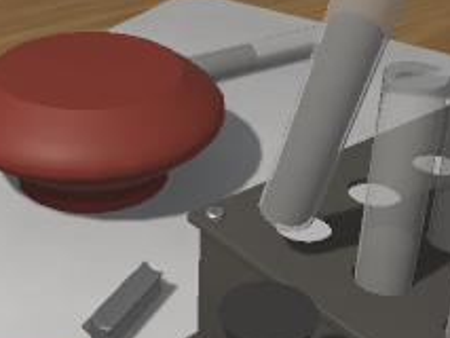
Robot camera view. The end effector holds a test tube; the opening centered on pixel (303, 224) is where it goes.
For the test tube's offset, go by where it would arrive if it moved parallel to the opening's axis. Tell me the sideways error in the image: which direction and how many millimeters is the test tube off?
Left, 4.9 mm
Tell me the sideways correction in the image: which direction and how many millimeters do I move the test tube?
Right, 4.9 mm
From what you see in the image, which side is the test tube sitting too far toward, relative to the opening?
The left
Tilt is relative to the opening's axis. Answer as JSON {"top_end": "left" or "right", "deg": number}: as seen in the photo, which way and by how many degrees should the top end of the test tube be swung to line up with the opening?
{"top_end": "left", "deg": 12}
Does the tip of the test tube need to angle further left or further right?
Further right
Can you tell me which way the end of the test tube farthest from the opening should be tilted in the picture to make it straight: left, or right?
Left
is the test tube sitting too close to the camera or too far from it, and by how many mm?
too close to the camera, 13.9 mm
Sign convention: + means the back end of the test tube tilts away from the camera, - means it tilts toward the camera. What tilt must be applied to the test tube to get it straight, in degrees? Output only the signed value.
+10
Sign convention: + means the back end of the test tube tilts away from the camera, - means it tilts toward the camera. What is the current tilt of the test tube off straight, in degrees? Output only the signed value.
-10
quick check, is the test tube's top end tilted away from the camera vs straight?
no
